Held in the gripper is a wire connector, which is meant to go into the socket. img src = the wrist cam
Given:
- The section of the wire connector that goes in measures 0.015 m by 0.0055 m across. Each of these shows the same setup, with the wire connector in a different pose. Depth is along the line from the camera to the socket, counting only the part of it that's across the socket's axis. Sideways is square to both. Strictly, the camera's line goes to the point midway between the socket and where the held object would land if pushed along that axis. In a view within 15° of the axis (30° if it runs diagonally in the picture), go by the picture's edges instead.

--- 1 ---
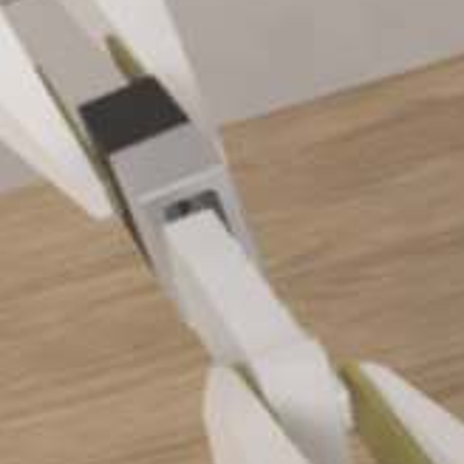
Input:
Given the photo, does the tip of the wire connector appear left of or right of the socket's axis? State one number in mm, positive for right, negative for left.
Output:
-1.6

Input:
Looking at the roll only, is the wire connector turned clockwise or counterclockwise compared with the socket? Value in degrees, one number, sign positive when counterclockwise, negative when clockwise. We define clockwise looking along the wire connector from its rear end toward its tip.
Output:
-3

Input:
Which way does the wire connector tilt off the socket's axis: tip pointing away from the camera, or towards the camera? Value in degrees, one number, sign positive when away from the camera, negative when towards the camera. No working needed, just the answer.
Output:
-5

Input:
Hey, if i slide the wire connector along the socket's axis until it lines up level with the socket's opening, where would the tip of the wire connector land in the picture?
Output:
(179, 235)

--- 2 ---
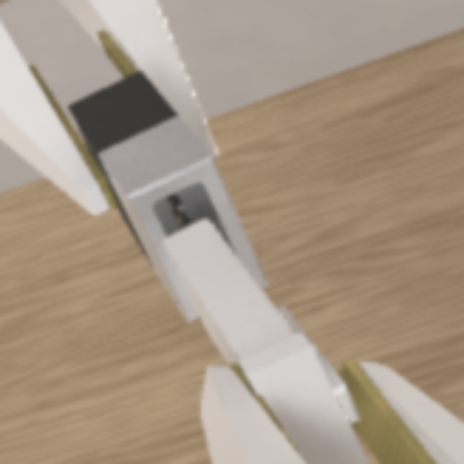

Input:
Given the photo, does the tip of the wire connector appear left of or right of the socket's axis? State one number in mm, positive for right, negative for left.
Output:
-1.4

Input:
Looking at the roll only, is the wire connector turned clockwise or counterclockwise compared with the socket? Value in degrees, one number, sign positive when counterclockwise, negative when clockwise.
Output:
2

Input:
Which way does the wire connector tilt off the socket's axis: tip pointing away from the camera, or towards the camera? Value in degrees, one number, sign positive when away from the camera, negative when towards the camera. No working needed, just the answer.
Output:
0

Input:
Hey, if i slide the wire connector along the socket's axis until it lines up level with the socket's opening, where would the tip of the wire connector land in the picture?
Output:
(180, 237)

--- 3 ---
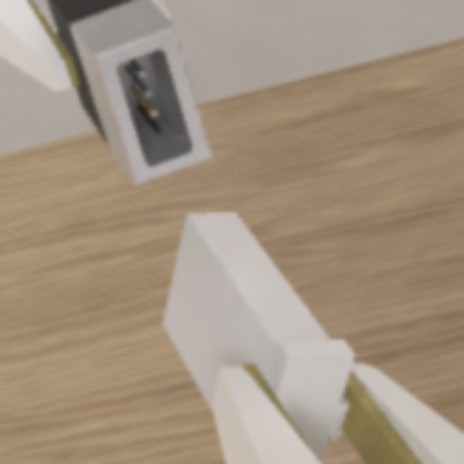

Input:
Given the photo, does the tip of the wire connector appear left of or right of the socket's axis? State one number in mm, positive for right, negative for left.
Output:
-6.7

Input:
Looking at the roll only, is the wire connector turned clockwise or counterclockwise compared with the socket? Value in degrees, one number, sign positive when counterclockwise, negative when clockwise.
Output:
-23

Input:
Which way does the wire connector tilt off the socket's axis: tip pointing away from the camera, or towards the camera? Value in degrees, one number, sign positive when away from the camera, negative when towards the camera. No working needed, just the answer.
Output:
-3

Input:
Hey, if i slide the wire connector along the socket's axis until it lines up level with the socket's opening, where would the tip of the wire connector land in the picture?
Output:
(120, 154)

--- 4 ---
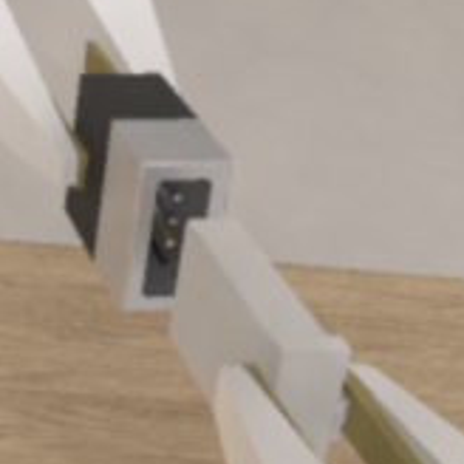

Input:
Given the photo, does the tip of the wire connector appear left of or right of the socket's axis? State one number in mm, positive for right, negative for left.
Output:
0.0

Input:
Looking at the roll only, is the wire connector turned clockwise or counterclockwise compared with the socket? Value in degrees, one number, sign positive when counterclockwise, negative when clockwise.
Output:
0

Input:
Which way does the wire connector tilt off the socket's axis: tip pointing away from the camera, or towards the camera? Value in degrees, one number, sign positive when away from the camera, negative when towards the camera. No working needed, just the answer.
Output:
0

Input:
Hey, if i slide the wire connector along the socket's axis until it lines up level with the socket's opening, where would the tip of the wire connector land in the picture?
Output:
(176, 239)

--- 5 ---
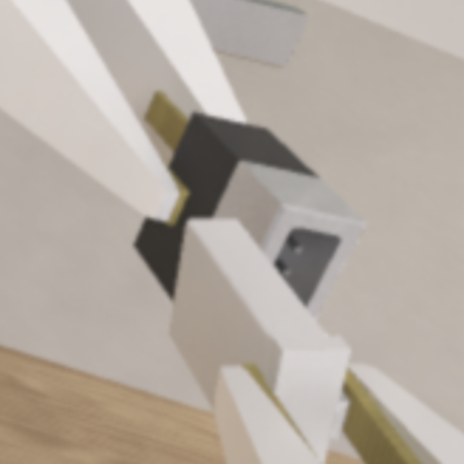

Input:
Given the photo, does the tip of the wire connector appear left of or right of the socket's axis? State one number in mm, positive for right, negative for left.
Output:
-6.2

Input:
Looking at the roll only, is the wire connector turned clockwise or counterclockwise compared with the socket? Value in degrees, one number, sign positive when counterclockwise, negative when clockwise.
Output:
16

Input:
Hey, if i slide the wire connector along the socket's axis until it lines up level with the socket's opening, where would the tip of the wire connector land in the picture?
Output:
(195, 268)

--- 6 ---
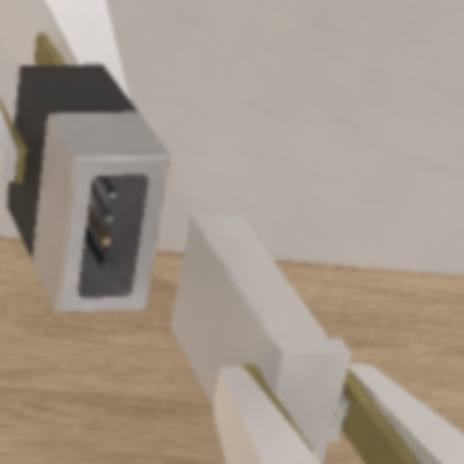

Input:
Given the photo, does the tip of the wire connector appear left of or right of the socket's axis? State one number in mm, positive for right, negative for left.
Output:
6.3

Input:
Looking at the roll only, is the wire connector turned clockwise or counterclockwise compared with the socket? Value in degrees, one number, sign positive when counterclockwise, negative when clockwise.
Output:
0

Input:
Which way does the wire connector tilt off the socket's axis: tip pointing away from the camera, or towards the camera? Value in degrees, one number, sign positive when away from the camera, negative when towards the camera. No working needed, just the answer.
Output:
-1

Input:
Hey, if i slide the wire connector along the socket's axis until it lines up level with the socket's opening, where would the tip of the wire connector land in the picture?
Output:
(194, 257)

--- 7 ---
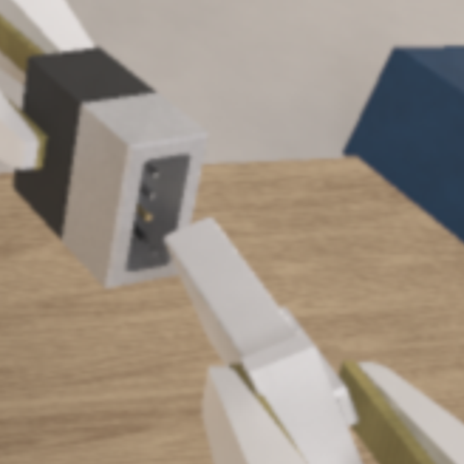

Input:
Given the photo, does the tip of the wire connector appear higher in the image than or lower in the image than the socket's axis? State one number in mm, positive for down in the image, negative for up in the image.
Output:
1.2

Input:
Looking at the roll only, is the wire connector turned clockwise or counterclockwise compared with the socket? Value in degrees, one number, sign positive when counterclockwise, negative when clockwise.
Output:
27

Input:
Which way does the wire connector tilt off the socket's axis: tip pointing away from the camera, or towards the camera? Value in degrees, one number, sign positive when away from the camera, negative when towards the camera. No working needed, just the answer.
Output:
12

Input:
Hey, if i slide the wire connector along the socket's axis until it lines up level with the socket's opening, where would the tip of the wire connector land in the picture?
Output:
(145, 216)

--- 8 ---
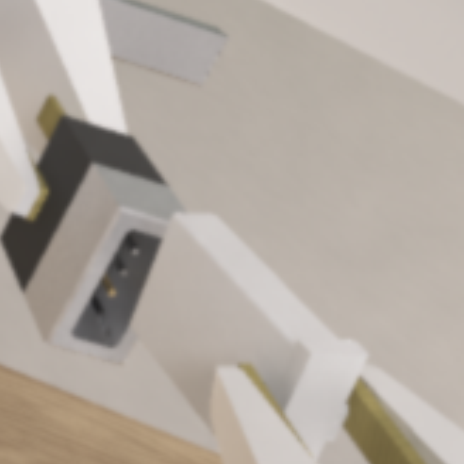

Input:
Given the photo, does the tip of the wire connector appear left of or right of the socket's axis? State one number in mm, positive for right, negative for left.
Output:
5.7

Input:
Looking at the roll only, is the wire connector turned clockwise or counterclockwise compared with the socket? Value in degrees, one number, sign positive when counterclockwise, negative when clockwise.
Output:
9

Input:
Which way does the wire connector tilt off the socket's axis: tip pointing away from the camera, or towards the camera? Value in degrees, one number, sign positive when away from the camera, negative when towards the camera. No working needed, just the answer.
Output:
-8

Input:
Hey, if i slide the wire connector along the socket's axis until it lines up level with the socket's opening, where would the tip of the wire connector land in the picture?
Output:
(145, 230)
